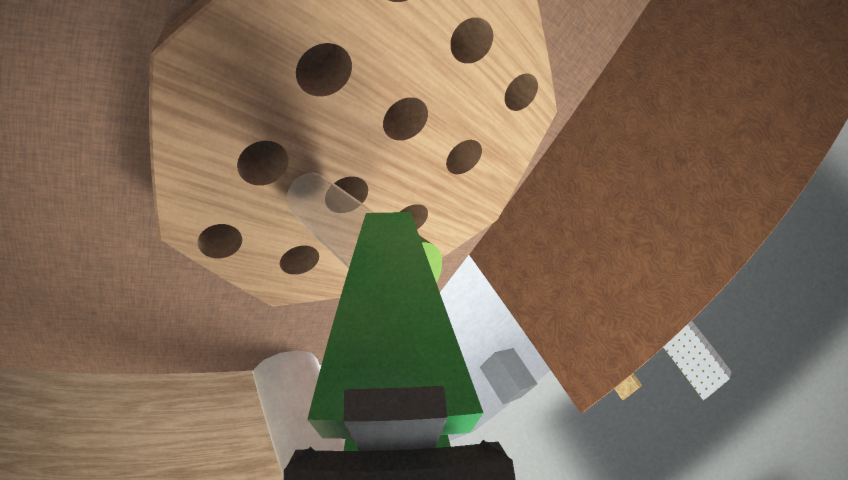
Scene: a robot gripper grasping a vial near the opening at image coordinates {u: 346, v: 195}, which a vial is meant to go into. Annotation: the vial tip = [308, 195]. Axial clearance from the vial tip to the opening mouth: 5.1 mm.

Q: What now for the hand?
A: Tilt the vial's tail end 16° left and 9° farther from the camera, pivoting on its tip. Shift the vial 18.5 mm right and 16.3 mm farther from the camera. Then push it straight in.
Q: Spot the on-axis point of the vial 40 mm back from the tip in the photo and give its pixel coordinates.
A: [347, 228]
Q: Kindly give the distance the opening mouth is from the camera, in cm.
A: 21.2 cm
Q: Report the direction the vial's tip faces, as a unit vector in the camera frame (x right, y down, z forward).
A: [-0.64, -0.44, 0.63]
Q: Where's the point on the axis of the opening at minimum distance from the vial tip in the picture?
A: [349, 201]
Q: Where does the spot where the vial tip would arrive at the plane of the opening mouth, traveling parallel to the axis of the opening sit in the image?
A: [305, 189]
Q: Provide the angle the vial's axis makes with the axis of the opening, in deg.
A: 18°
